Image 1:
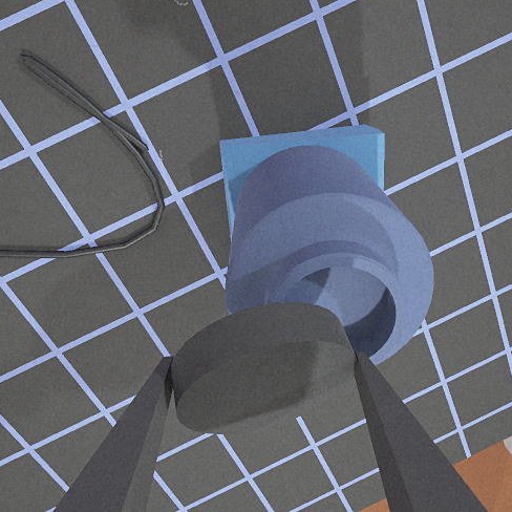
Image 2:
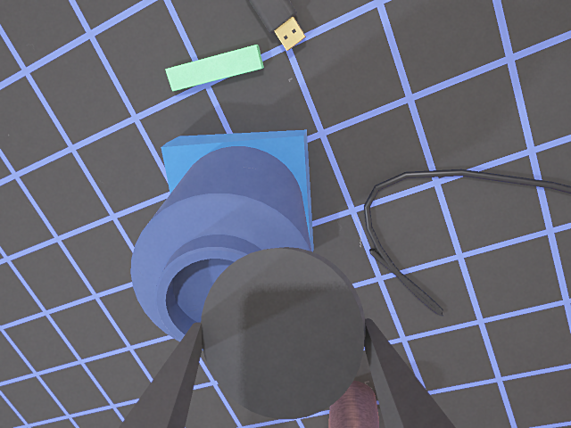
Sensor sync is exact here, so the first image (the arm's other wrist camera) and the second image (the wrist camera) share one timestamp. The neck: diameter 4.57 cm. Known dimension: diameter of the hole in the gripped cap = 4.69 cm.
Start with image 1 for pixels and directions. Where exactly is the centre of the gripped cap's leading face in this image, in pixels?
[259, 354]

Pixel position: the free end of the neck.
[337, 319]

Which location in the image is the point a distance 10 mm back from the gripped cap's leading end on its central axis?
[268, 386]

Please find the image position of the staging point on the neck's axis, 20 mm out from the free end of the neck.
[348, 359]

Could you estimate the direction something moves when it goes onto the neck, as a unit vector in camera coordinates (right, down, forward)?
[-0.02, -0.37, 0.93]

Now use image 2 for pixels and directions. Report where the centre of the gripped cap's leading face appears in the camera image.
[287, 324]

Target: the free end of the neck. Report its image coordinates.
[217, 304]

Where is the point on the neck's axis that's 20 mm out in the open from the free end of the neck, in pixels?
[209, 341]

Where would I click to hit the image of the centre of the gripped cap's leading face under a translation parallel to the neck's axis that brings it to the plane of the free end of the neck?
[286, 298]

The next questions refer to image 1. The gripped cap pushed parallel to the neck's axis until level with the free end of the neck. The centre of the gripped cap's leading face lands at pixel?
[259, 326]

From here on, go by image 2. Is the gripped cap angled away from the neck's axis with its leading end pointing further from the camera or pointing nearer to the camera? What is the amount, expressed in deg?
further, 23°

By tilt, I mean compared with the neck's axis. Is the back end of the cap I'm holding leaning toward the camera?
Yes.

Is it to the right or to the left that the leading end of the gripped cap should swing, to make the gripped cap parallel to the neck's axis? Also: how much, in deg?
left, 17°

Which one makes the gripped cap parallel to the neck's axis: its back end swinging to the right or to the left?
right

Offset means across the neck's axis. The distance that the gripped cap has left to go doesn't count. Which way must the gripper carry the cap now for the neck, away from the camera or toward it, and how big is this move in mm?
Away from the camera, 5.0 mm.

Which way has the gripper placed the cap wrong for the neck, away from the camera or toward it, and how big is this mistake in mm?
Toward the camera, 5.0 mm.

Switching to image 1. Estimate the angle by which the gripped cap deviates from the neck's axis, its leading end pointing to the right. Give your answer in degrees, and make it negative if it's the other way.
-10

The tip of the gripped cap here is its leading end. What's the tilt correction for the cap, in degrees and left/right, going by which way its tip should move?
10° right
